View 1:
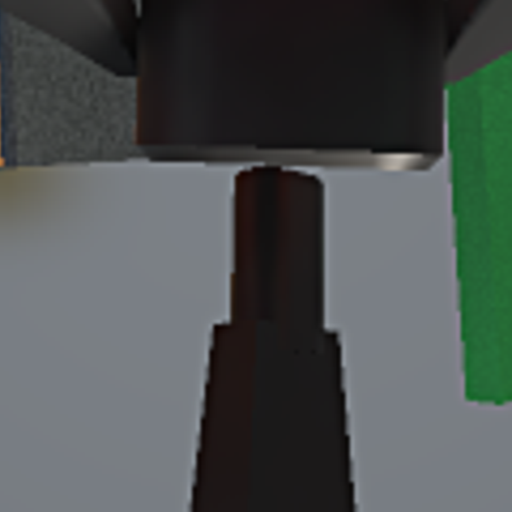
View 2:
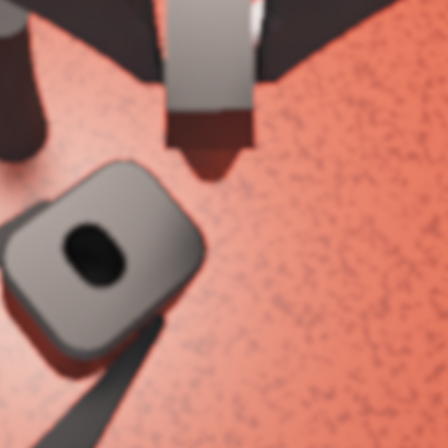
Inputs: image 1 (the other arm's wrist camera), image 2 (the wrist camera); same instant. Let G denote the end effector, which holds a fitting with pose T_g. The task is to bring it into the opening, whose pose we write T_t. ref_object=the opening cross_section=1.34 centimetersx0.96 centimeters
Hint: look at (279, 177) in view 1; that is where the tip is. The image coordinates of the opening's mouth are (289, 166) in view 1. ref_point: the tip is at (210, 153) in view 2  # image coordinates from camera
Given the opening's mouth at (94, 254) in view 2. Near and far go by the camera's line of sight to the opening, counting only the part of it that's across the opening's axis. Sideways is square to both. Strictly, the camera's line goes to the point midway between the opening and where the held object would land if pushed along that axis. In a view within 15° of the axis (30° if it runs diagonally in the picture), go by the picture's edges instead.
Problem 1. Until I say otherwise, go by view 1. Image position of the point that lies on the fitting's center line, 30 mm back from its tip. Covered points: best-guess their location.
(275, 428)

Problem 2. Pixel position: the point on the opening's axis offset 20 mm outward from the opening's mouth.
(283, 371)

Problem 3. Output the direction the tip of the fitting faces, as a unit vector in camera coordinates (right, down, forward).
[0.02, -0.94, 0.33]

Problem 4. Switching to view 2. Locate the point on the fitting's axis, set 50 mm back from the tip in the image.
(209, 74)

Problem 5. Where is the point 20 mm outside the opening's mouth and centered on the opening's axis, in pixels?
(103, 220)

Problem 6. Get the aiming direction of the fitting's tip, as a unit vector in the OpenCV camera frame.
[0.01, 0.28, 0.96]

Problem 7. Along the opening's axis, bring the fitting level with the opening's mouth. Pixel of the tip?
(208, 156)

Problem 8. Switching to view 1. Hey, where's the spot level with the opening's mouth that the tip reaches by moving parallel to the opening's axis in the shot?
(279, 165)

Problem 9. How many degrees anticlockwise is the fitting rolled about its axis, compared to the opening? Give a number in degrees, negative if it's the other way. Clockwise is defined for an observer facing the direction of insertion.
-41

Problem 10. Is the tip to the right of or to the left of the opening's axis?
Left

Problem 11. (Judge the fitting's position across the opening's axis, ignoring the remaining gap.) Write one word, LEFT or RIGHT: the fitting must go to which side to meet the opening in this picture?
RIGHT

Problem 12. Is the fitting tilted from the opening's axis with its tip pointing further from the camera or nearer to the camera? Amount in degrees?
Further, 15 degrees

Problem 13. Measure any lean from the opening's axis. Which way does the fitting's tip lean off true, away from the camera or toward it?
Away

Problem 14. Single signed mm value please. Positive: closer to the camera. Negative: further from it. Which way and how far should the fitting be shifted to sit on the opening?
29.7

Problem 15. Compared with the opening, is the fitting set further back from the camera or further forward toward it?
Further back

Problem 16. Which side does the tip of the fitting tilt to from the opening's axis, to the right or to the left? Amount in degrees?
Left, 1 degree

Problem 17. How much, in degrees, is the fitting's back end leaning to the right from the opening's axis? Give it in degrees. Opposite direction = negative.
+1
